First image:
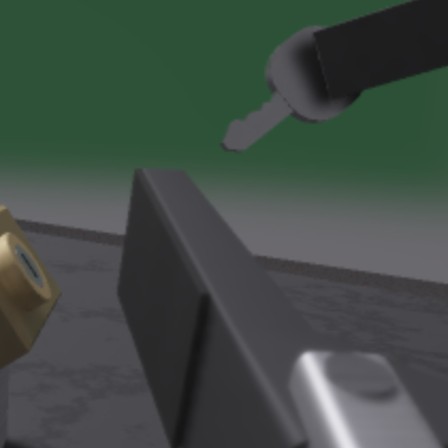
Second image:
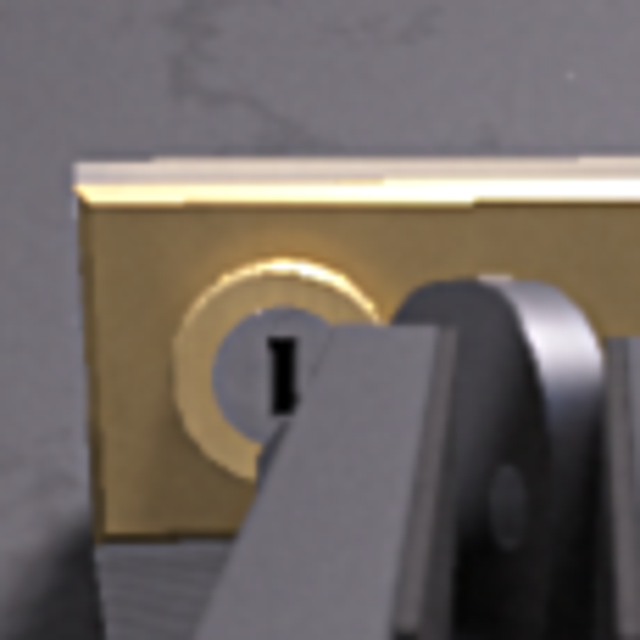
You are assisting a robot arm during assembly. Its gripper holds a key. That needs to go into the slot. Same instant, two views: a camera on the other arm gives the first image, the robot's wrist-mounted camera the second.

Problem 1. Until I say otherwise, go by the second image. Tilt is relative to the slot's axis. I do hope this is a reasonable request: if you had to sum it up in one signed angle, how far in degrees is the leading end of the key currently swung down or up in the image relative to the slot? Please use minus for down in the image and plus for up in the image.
-5°
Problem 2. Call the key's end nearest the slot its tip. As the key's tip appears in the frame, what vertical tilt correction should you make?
Tip tilted up
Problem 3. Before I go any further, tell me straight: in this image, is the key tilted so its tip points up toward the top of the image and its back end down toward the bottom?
No
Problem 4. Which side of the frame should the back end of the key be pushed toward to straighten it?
Left
